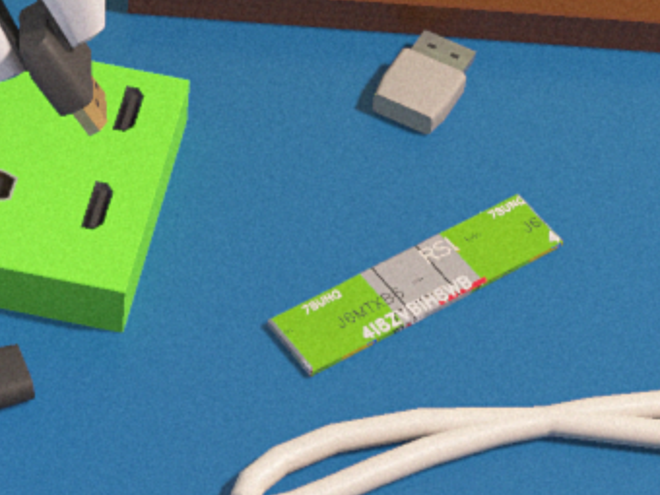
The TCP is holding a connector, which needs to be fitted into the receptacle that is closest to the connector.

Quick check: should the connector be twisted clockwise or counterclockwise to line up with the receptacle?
clockwise

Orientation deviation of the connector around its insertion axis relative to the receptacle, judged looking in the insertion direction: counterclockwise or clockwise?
counterclockwise

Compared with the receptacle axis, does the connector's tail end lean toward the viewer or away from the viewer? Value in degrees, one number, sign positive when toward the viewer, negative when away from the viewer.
-9

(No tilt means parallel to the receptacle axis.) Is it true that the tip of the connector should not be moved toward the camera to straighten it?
Yes

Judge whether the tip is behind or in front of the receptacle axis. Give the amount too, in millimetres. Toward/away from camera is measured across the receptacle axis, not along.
in front, 7.1 mm
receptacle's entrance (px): (98, 205)
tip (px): (98, 112)
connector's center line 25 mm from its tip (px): (36, 30)
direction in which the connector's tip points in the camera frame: [0.47, 0.65, 0.60]
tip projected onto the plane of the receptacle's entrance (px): (94, 229)
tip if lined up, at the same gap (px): (102, 88)
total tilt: 33 deg
